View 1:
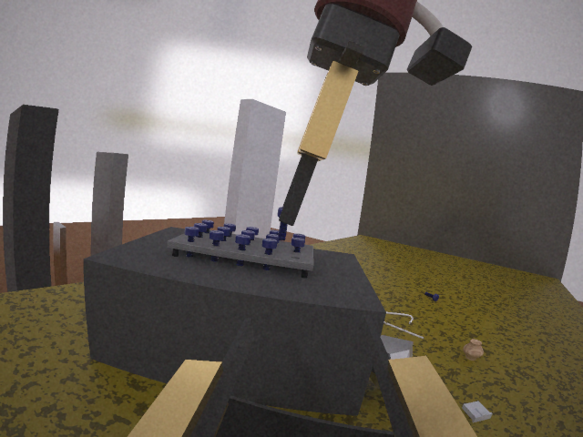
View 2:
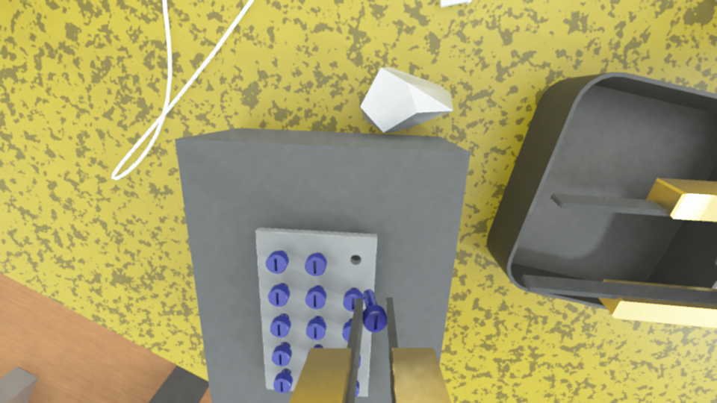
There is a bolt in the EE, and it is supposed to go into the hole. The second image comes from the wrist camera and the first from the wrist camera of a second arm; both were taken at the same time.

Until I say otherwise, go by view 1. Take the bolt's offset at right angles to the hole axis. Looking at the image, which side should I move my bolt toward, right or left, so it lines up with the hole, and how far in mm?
Right, 12.3 mm
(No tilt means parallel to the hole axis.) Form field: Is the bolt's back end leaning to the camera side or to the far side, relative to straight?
The back end leans 9.8° to the camera side.
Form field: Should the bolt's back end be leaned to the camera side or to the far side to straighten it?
The back end should be leaned 9.8° to the far side.
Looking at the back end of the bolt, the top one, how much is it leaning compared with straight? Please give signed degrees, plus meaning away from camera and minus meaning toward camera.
-9.8°
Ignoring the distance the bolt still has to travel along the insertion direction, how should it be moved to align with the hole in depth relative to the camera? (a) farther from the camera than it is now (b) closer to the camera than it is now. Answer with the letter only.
a
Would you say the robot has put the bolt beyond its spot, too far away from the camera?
No
